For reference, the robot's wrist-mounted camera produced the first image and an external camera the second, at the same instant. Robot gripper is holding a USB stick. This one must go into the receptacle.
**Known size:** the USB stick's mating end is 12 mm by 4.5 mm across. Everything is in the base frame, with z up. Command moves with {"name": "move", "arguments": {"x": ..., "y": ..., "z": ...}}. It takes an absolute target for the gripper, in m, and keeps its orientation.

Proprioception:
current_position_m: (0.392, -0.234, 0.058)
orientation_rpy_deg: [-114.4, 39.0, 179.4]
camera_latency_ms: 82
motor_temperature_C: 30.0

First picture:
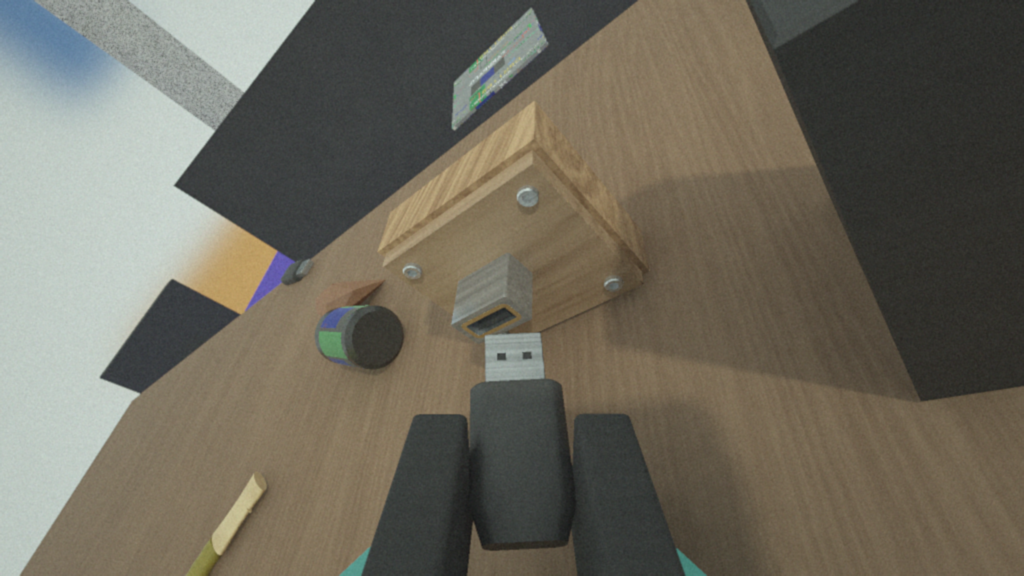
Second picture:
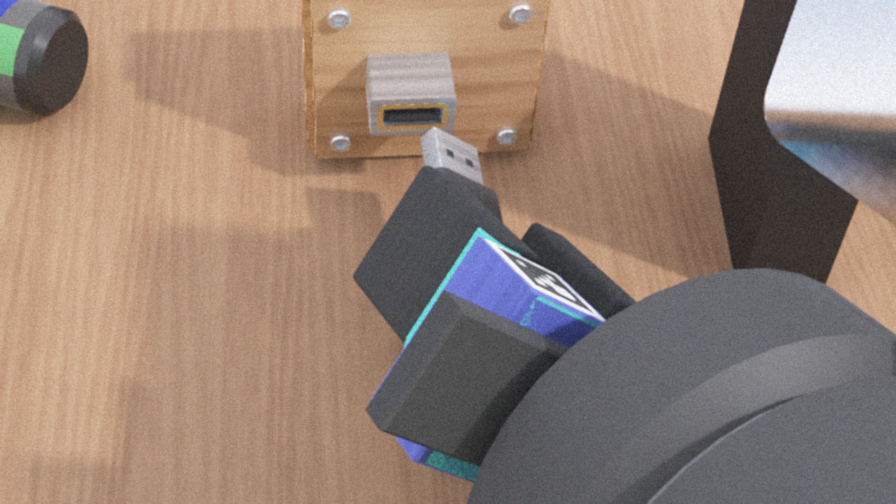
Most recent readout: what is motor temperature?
30.0 C
